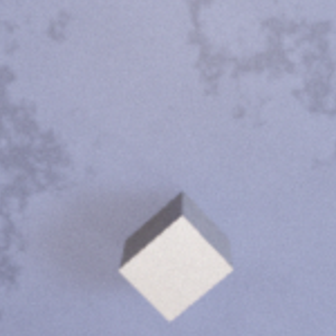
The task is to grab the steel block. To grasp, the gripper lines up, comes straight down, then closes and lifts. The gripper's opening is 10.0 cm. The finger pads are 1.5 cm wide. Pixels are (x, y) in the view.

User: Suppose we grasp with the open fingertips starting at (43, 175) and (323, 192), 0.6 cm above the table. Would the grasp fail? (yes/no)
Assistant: yes
